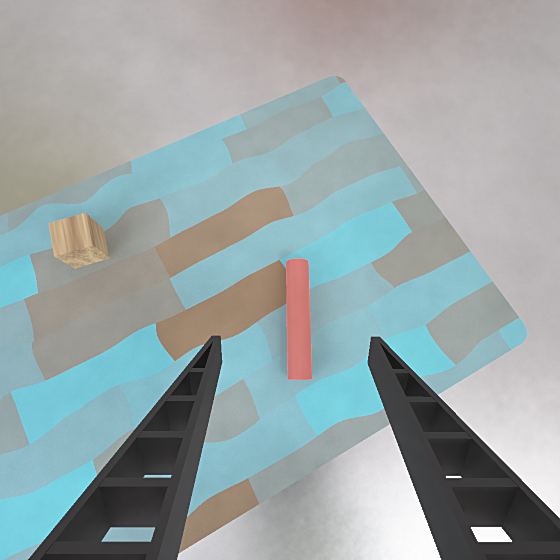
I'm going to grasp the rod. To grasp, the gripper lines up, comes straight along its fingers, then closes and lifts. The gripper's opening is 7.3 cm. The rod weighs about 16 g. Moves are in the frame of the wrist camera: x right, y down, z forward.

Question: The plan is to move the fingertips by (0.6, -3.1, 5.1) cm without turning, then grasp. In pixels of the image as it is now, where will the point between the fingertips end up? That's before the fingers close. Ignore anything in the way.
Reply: (301, 284)

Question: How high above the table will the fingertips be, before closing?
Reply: 3.5 cm

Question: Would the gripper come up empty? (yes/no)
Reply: yes

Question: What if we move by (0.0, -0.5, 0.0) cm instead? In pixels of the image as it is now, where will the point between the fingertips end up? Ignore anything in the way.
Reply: (295, 339)

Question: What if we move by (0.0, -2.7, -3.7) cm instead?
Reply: (299, 299)

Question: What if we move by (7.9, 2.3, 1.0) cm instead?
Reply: (446, 390)

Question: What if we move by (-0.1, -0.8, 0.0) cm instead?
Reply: (294, 333)

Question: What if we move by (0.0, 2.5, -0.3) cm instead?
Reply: (295, 402)

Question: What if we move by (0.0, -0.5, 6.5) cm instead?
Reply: (291, 323)

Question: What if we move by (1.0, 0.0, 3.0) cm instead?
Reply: (309, 339)
